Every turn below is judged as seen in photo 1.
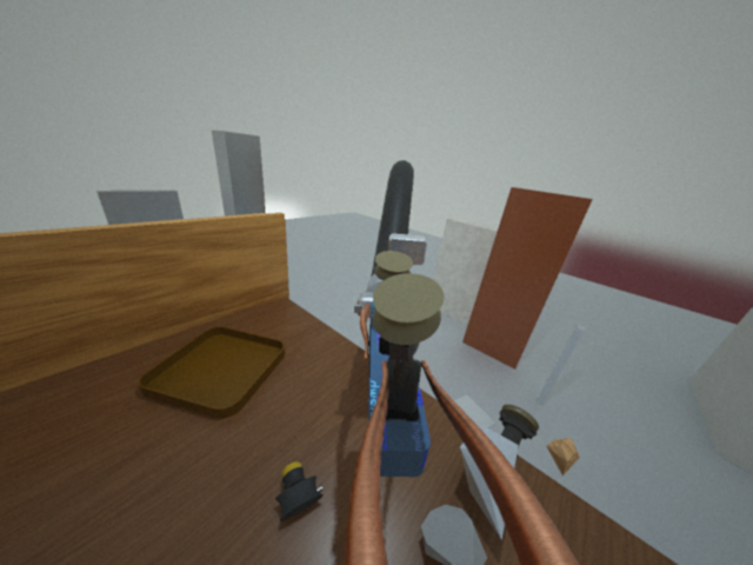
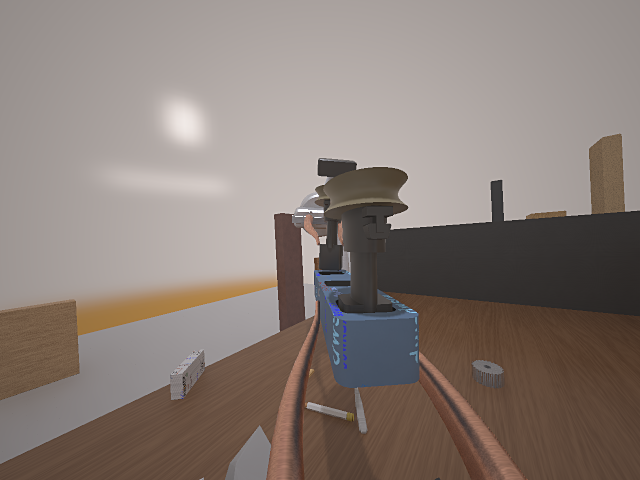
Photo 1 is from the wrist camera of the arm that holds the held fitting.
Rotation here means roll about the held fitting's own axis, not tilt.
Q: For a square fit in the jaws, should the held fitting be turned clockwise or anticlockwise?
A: Anticlockwise
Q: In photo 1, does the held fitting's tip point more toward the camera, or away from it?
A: Away
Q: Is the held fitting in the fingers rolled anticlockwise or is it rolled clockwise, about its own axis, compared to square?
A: Clockwise
